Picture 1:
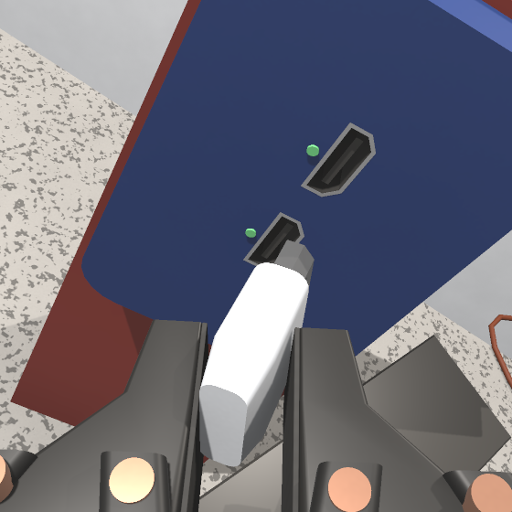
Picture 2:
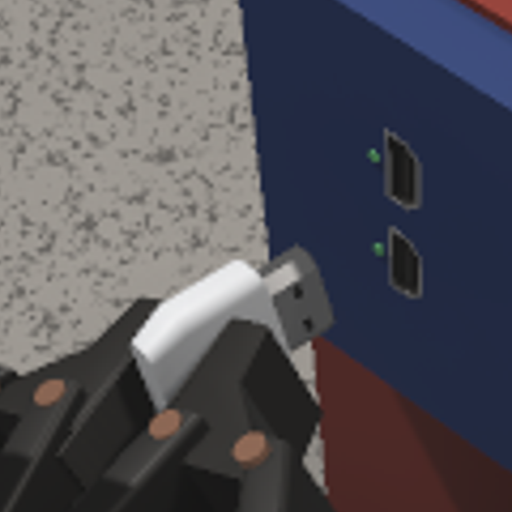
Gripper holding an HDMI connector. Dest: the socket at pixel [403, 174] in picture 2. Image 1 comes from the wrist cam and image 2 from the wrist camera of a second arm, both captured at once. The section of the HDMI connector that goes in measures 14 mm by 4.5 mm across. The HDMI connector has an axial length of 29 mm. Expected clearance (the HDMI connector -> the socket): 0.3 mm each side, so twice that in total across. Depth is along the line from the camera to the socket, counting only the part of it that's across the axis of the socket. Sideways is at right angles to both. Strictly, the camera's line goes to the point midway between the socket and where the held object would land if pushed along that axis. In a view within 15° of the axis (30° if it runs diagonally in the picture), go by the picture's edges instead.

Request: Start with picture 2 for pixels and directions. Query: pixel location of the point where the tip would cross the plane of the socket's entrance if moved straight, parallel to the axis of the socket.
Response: (402,208)

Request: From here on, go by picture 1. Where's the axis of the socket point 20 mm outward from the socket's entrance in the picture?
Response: (326,253)

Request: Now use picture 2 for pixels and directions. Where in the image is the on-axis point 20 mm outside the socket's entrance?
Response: (312,260)

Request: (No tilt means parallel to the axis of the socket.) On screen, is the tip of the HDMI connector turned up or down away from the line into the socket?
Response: down

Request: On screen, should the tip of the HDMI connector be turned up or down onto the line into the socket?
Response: up

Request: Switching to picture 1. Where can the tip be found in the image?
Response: (296,277)

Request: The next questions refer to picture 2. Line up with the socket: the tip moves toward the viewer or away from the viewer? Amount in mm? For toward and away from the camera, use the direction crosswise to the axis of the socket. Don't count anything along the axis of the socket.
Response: toward, 8.0 mm

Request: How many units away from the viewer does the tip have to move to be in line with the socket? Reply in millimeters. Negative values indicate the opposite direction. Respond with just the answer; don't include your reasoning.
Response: -8.0

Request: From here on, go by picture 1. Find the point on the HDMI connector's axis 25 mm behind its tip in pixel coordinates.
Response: (232,404)

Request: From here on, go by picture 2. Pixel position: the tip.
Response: (318,288)

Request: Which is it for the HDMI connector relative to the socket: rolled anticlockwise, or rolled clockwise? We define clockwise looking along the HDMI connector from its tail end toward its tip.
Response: anticlockwise

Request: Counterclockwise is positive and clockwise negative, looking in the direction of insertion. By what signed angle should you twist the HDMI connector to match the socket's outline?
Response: -23°

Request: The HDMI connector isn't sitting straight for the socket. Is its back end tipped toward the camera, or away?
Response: Away

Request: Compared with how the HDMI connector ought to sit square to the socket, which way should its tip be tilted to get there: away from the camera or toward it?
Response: Away from the camera

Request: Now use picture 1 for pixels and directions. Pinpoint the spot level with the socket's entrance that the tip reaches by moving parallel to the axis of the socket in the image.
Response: (313,195)

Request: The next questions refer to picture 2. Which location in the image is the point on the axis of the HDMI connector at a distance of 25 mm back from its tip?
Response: (175,376)

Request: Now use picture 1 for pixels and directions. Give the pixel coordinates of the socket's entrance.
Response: (341,164)
